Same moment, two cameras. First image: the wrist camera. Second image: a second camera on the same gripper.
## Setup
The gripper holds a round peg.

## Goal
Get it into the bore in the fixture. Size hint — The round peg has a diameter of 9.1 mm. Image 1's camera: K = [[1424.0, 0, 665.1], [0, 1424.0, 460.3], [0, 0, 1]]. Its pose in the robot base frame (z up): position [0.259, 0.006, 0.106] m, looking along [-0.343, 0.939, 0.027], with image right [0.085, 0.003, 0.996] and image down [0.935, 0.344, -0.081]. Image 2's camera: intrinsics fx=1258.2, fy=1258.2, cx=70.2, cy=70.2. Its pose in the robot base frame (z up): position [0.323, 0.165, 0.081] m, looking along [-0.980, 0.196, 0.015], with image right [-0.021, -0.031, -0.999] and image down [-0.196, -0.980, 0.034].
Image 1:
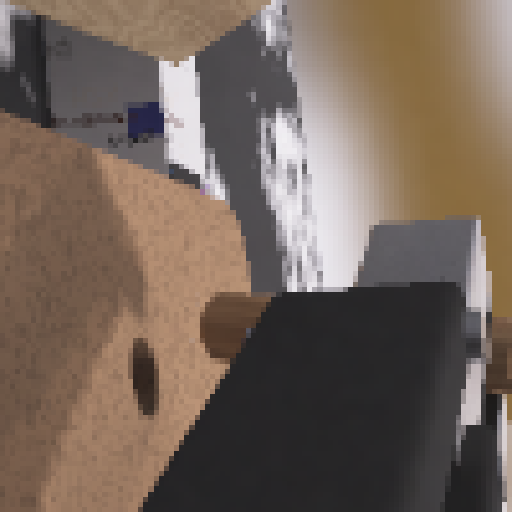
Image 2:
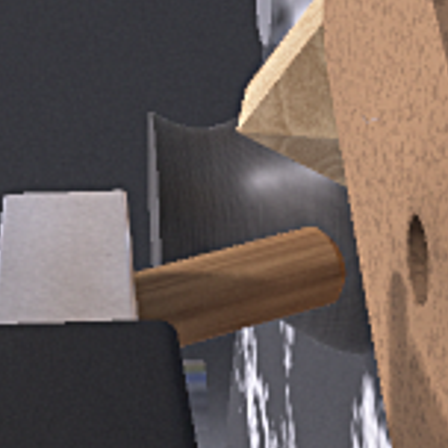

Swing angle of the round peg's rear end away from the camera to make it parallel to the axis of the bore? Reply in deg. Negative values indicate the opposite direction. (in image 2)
18
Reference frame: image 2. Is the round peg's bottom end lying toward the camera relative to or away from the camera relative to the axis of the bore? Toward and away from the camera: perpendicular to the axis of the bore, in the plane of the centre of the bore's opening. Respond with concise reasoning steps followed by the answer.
Image 2: tip at (330, 262), bore at (416, 260)
Image 1: tip at (213, 325), bore at (145, 376)
Let g be the gap along the axis, d the offset away from image 2's camera, and s the offset downward in image 2
s ≈ -0.1 mm
In image 2 it looks 9.6 mm out along the axis: 0.97 g + 0.24 d = 9.6
In image 1 it looks -5.7 mm across the axis (down is positive): -0.89 d - 0.46 s = -5.7
Solving: g = 8.3 mm, d = 6.5 mm
Answer: Away
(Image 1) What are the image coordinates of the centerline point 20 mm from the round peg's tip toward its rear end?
(352, 340)
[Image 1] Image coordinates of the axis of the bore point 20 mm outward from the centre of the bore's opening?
(305, 363)
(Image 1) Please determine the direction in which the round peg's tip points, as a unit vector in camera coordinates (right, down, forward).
[-0.95, -0.12, 0.28]
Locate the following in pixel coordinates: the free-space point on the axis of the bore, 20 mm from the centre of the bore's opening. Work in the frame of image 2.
(234, 265)
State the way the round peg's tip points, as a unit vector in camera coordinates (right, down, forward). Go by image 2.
[0.93, -0.19, 0.31]
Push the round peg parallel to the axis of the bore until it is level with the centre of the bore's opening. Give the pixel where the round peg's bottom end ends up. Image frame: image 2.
(402, 259)
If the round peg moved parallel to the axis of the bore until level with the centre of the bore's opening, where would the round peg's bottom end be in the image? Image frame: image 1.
(148, 330)
